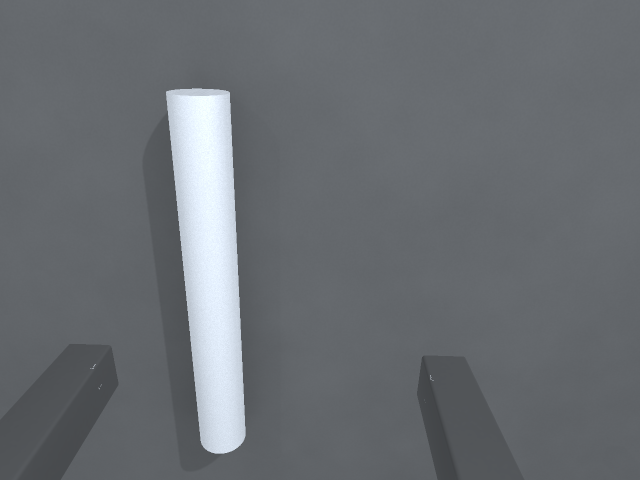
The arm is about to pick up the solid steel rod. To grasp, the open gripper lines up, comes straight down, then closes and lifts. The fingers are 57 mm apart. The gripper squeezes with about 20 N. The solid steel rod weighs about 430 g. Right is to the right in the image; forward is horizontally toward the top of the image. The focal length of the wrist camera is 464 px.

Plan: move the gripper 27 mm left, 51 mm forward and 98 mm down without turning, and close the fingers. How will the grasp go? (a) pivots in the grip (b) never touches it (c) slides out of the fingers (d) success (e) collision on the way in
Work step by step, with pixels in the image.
Open fingertips: [131, 54] and [299, 58]
Their height above the table: 7 mm
Way in: clear.
Between the pads: nothing. They close 7 mm to the side of it.
Answer: b

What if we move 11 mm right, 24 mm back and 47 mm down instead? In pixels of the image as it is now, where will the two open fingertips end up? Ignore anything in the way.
[232, 330] and [422, 336]
